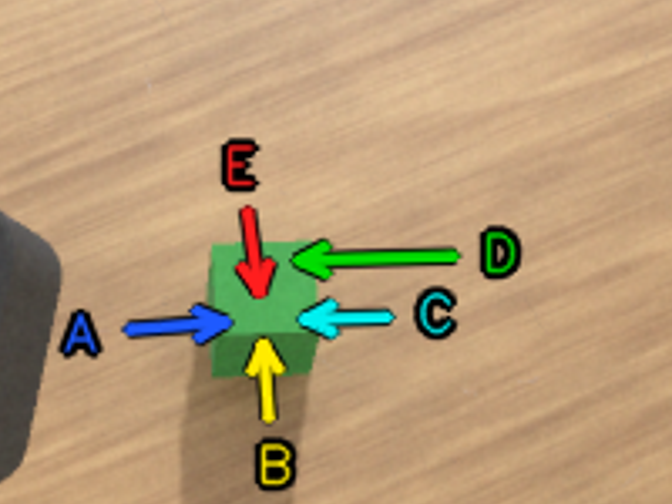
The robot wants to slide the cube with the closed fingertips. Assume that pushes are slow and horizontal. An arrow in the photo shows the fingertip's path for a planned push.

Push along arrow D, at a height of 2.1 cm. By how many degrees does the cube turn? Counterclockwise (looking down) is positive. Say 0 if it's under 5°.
25
